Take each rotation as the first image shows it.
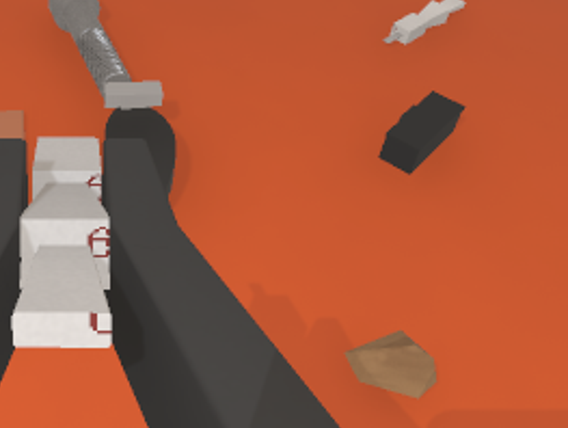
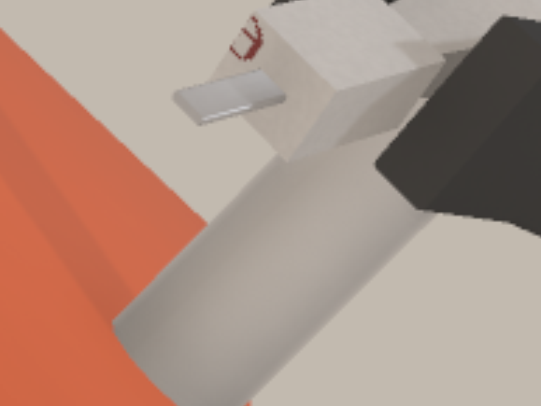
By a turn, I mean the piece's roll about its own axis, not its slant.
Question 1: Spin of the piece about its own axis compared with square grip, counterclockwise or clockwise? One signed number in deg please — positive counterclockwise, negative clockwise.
0
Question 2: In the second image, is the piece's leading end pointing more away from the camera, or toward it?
toward
